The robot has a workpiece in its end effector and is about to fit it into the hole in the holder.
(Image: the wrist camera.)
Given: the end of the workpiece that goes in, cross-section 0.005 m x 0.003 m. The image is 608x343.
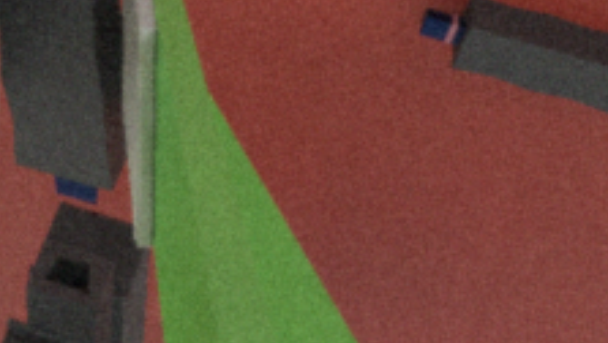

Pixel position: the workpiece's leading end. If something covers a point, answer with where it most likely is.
(81, 189)
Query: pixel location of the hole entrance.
(70, 272)
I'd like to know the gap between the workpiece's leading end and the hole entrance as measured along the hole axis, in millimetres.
18.1 mm
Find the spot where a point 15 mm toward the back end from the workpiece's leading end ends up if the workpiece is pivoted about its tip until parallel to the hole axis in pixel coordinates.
(82, 104)
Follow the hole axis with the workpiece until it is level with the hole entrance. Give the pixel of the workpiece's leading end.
(80, 280)
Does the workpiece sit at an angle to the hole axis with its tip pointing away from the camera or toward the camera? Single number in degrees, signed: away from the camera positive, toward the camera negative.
-2
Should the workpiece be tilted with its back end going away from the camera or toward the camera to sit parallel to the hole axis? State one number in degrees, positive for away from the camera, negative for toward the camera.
-2
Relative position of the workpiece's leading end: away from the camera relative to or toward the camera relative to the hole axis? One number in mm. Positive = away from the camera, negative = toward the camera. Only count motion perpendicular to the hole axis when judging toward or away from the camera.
-1.1
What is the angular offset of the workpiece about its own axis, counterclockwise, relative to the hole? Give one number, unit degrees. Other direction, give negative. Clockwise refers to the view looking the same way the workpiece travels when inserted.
-2
